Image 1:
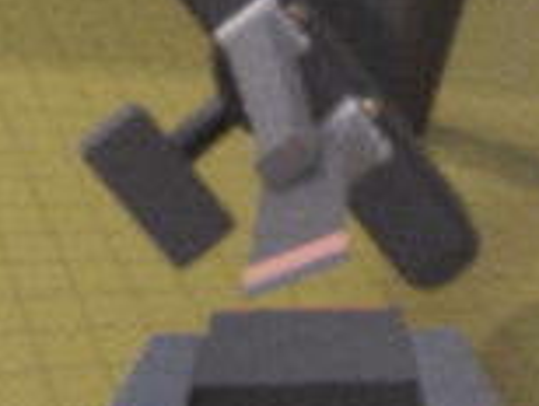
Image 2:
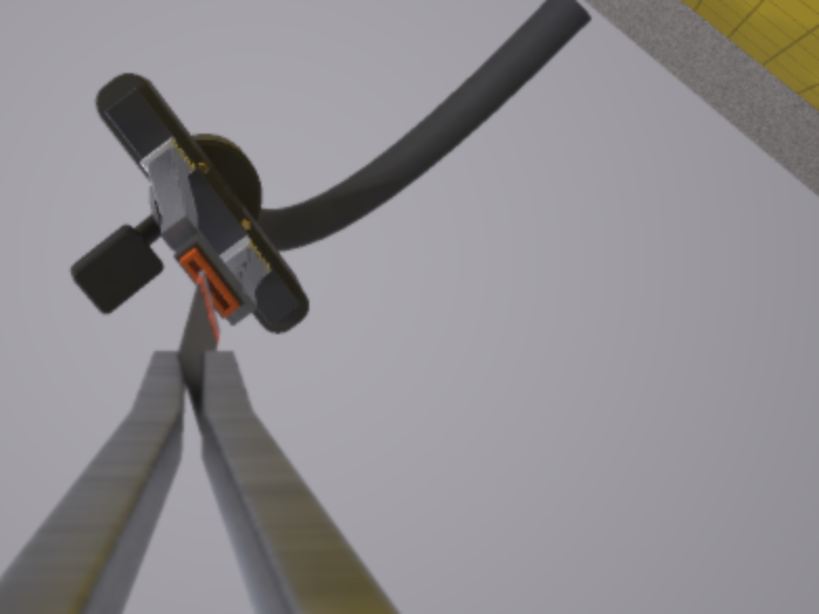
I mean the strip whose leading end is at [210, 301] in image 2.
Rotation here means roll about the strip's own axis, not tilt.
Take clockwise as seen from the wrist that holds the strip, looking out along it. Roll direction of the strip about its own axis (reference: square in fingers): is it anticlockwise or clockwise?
anticlockwise
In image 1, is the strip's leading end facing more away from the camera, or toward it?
toward
